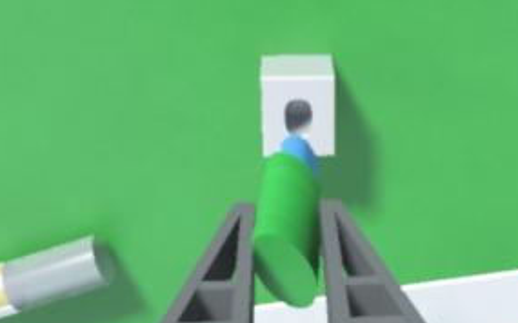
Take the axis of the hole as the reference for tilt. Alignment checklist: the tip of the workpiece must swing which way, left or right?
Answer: left
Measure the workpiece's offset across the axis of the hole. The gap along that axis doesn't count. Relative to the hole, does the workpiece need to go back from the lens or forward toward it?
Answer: Back from the lens, 5.2 mm.
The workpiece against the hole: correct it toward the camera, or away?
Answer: away
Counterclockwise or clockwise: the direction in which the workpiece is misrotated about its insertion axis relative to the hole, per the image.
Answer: counterclockwise
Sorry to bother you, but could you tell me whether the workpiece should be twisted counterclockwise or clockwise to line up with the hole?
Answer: Clockwise
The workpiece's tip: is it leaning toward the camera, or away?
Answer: toward
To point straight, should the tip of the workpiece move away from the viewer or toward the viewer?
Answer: away
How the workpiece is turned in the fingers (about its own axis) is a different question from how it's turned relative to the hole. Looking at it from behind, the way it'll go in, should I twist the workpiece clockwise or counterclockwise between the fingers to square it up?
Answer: clockwise
